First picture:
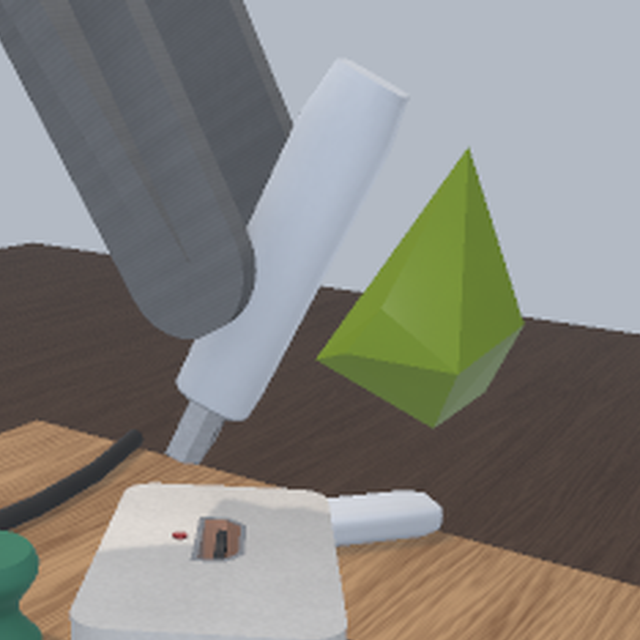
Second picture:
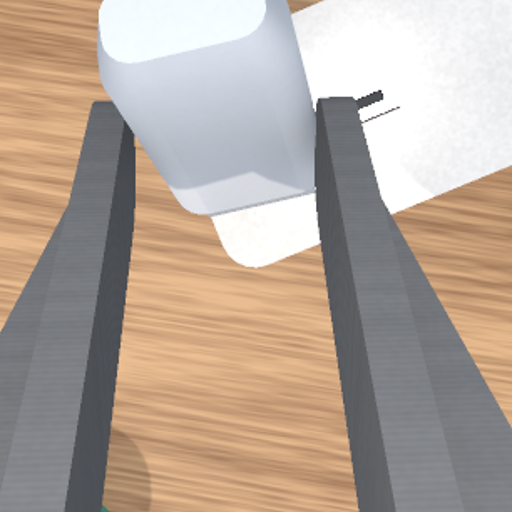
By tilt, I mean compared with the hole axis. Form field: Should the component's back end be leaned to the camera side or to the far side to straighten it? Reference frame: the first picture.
The back end should be leaned 10° to the far side.
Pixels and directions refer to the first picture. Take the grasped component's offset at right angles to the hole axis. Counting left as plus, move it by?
-4.1 mm
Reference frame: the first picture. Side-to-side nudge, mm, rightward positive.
4.1 mm
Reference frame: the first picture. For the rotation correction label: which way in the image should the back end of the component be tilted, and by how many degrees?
Left, 24°
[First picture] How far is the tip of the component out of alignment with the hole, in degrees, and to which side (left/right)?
24 degrees, left
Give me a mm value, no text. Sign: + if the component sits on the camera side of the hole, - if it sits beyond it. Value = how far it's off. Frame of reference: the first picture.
-13.8
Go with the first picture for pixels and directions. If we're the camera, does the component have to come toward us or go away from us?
toward us
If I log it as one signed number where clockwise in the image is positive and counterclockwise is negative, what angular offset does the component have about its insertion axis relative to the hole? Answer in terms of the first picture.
9°
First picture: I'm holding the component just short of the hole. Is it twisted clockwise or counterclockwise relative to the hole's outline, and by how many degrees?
Clockwise, 9 degrees.
